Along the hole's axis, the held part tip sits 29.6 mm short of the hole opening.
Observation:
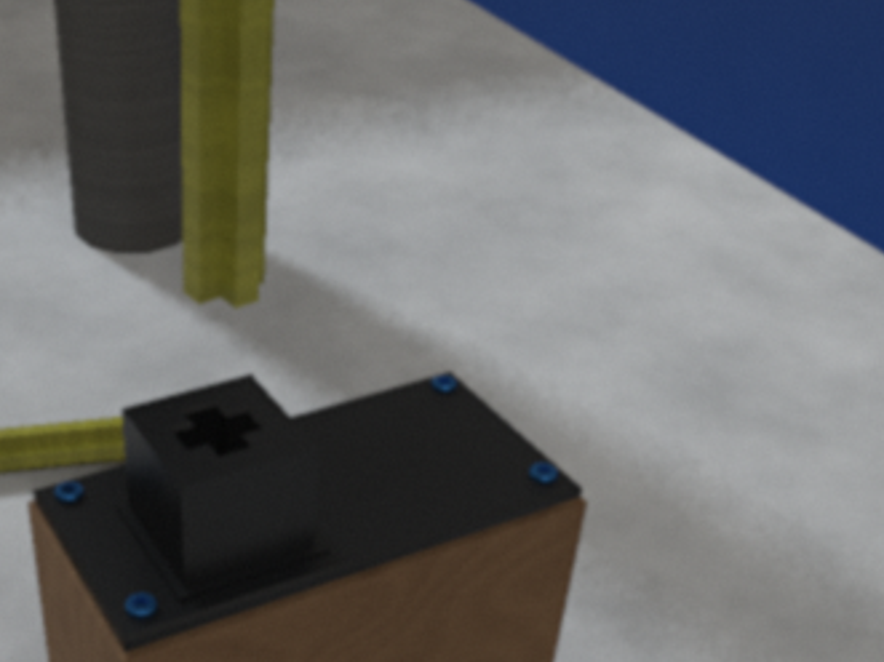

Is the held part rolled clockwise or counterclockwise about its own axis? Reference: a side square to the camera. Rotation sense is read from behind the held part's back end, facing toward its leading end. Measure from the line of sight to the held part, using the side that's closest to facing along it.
Counterclockwise
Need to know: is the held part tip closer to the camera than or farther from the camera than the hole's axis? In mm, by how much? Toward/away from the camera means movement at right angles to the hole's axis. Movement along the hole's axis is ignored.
Closer, 4.2 mm
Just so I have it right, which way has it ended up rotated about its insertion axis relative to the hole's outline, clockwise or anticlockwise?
Anticlockwise
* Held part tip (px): [224, 287]
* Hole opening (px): [218, 427]
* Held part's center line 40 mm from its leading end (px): [227, 31]
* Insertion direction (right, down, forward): [-0.01, 0.78, 0.62]
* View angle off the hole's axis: 55°
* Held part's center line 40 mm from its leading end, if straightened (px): [221, 29]
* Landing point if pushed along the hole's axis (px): [226, 441]
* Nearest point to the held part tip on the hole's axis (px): [215, 274]
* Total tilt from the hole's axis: 2°
